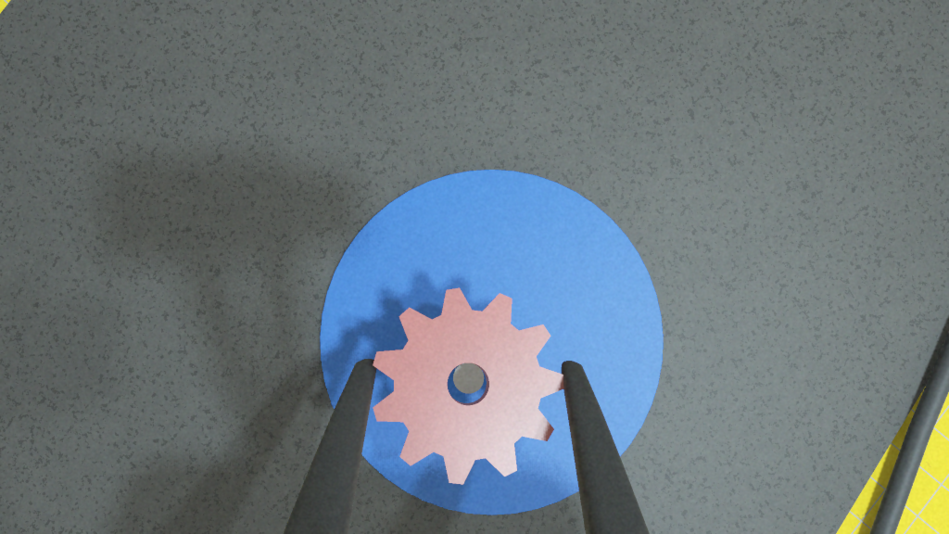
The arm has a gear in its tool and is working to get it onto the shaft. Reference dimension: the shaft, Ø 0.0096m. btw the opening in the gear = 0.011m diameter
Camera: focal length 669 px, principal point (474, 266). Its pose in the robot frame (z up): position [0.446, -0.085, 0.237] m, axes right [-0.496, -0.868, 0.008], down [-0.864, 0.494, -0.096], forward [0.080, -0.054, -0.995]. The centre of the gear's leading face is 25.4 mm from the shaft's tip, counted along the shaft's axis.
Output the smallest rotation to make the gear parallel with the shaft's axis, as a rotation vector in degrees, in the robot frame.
[-4, -1, 0]
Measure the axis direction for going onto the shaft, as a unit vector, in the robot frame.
[0.00, 0.00, -1.00]
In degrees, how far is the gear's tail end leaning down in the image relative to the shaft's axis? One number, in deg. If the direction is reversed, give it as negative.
-2
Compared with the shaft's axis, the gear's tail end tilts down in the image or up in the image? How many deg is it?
2 degrees up
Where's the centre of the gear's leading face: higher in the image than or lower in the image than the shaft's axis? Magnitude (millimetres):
0 mm
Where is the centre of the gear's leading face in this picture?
(466, 382)
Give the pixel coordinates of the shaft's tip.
(468, 378)
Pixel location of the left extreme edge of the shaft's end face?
(453, 378)
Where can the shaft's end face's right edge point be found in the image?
(484, 378)
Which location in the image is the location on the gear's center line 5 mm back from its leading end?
(467, 383)
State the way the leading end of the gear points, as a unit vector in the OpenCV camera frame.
[-0.06, 0.14, 0.99]
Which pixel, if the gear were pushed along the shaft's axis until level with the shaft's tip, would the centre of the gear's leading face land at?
(466, 376)
